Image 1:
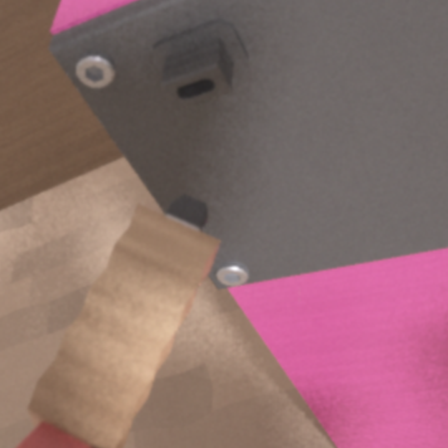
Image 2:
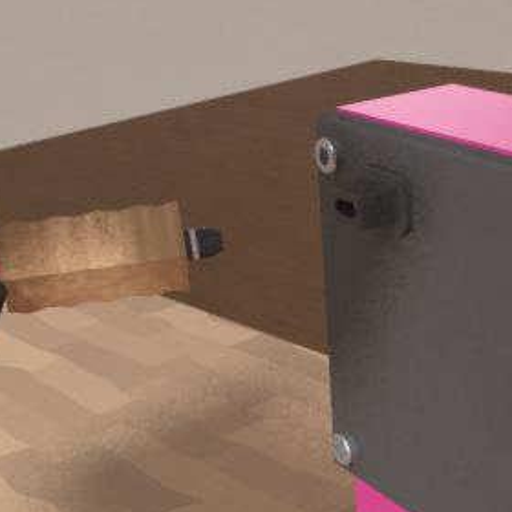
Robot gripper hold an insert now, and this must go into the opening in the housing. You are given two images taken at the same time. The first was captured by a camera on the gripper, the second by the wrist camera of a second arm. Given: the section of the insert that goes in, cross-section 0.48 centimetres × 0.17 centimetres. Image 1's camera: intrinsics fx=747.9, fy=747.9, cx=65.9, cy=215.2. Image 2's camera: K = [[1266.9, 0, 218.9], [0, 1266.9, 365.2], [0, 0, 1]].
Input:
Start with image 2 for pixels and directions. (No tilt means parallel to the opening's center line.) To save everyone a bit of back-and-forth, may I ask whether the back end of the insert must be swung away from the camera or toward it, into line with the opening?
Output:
Toward
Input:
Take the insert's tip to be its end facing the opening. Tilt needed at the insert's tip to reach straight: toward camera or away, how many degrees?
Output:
Away, 20.8°
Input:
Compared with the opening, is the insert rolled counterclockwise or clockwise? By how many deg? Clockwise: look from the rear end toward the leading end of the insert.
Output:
34.8 degrees clockwise
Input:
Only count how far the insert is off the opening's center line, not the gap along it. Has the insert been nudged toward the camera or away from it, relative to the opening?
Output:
Toward it
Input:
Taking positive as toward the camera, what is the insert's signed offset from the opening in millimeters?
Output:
+1.9 mm
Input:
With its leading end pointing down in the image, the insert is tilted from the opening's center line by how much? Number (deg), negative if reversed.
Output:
5.7
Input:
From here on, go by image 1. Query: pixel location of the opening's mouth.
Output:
(195, 89)
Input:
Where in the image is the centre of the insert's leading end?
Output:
(194, 200)
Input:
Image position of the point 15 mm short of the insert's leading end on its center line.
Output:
(138, 307)
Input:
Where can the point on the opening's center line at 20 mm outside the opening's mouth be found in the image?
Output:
(181, 195)
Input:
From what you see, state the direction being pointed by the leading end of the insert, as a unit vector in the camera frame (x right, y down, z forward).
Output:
[0.48, -0.79, 0.40]
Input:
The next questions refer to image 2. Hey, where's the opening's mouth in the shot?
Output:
(344, 208)
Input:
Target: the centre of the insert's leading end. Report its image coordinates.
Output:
(222, 240)
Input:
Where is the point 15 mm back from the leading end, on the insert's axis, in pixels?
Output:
(115, 255)
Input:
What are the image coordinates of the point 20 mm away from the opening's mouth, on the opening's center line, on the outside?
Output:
(226, 236)
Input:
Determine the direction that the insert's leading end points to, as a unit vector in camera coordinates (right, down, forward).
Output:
[0.99, -0.14, 0.06]
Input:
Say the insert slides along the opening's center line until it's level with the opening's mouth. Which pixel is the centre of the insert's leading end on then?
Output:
(351, 209)
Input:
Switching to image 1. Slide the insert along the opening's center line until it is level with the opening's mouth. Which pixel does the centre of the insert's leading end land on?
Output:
(208, 83)
